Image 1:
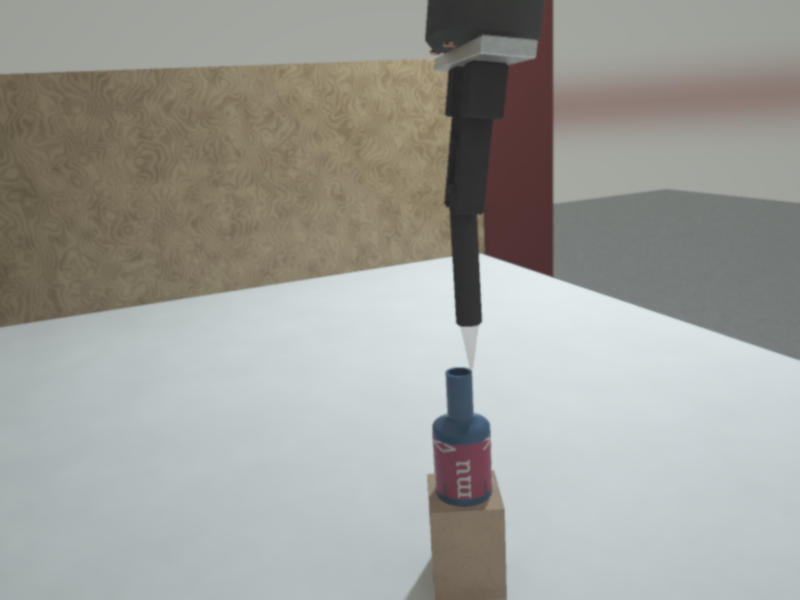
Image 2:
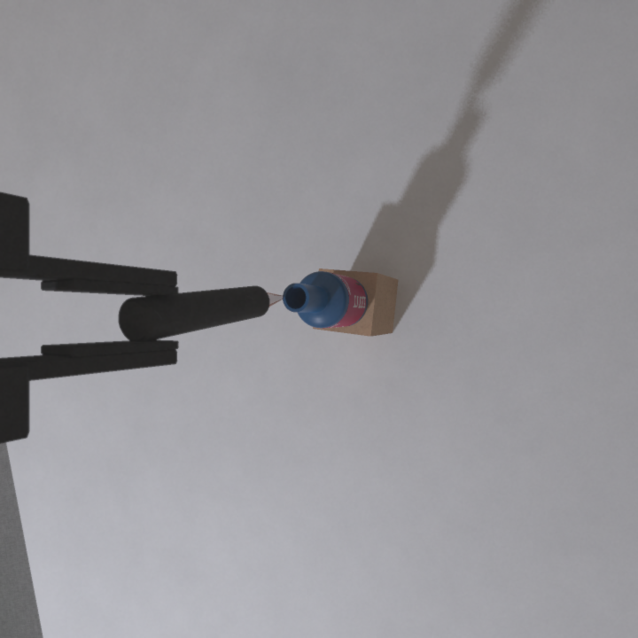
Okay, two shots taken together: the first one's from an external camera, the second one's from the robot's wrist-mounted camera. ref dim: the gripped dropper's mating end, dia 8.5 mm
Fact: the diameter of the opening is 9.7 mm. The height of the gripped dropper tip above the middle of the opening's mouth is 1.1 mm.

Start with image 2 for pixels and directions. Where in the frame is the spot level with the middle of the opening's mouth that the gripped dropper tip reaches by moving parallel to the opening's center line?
[283, 297]

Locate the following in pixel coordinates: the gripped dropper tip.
[281, 297]

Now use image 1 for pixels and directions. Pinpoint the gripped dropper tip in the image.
[471, 368]

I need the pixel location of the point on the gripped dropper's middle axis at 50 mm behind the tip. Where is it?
[465, 258]

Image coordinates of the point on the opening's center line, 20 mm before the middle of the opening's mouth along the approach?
[457, 330]

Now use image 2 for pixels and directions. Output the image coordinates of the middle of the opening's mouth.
[295, 297]

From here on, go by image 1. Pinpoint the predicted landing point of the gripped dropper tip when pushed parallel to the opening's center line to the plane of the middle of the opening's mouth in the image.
[471, 370]

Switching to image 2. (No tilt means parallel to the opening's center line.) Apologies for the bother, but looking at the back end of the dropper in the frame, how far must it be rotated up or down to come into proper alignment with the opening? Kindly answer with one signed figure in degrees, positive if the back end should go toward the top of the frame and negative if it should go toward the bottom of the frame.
+6°

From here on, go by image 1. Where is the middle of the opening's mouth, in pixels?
[458, 371]

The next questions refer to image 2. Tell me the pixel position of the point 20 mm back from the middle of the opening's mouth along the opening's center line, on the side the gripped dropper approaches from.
[272, 295]

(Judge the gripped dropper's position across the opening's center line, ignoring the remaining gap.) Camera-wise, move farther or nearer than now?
Nearer

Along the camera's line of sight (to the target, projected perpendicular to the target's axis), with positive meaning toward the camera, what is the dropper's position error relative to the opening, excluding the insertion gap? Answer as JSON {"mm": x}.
{"mm": -5.9}

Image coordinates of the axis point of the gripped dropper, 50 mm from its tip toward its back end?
[209, 308]

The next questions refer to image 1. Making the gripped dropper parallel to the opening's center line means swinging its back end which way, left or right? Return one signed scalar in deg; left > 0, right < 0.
-1
